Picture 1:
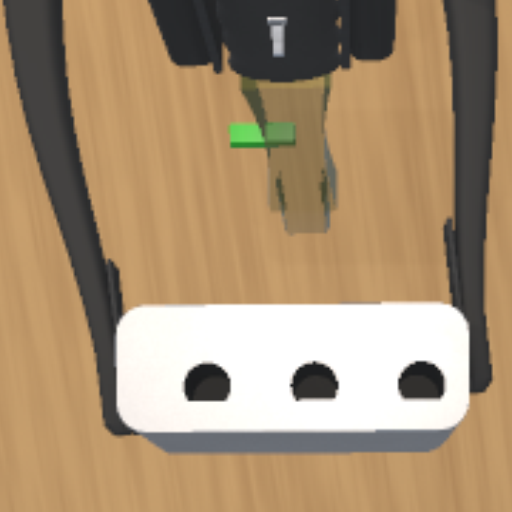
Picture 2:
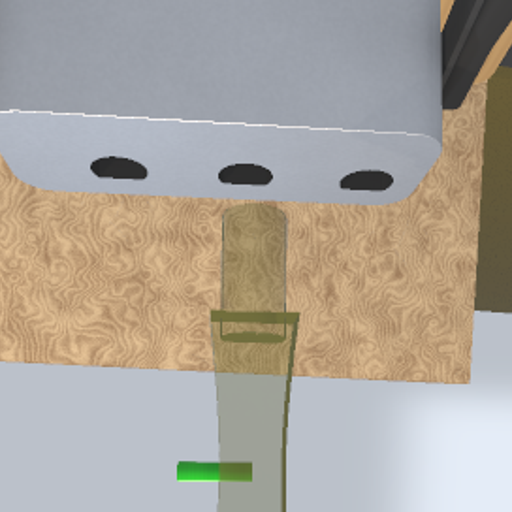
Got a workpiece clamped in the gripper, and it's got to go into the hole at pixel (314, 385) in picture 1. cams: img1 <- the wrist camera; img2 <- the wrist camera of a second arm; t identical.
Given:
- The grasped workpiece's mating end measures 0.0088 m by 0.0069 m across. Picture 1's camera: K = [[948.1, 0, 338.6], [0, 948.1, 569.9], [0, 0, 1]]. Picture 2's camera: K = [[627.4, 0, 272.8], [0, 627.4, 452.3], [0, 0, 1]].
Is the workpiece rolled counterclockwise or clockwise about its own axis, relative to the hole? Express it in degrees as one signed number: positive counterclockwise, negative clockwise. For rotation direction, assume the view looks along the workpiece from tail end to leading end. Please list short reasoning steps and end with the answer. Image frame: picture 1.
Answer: Across its leading end, its midline runs from [285, 221] to [329, 220]
Matched to the hole, that would run from [285, 221] to [329, 220]
So it's rolled about 0°
Answer: 0
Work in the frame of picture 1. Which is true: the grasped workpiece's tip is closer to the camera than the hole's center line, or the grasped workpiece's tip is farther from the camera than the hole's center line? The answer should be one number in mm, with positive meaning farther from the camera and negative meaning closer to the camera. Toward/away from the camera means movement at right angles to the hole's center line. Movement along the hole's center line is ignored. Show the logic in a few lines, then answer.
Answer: Picture 1: leading end at [307, 220], hole at [314, 385]
Picture 2: leading end at [254, 216], hole at [245, 176]
Let g be the gap along the axis, d the offset away from picture 1's camera, and s the offset to the right in picture 1
s ≈ 2.3 mm
In picture 1 it looks 30.1 mm out along the axis: 0.2 g + 0.98 d - 0.03 s = 30.1
In picture 2 it looks 4.9 mm out along the axis: 0.9 g - 0.43 d - 0.02 s = 4.9
Solving: g = 18.4 mm, d = 27.0 mm
Answer: 27.0
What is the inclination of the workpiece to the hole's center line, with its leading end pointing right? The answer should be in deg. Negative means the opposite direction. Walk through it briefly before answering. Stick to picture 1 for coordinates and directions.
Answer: Leading end at [307, 220]
50 mm back along its center line: [288, 82]
If it were straight, that would be at [293, 81]
The difference has a component of 5.4 px left
At about 7.45 px/mm, that's 5.4 / 7.45 = 0.7 mm
Its tail end leans asin(0.7 / 50) = 1° that way, so its leading end points right
Answer: 1
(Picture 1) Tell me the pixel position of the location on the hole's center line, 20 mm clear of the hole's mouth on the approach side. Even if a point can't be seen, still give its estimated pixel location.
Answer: [311, 363]
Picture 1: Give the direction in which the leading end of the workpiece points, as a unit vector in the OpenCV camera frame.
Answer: [0.02, 0.00, 1.00]
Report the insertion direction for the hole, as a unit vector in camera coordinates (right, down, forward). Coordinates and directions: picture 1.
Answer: [0.00, 0.01, 1.00]
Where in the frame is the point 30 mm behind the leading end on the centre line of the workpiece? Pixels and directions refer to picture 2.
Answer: [251, 437]
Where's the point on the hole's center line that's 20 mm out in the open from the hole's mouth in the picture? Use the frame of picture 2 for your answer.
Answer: [245, 287]
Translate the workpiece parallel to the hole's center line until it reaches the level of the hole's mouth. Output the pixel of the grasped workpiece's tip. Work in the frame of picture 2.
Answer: [254, 83]
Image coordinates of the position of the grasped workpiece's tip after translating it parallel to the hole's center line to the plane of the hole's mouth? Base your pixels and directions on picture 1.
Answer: [310, 254]
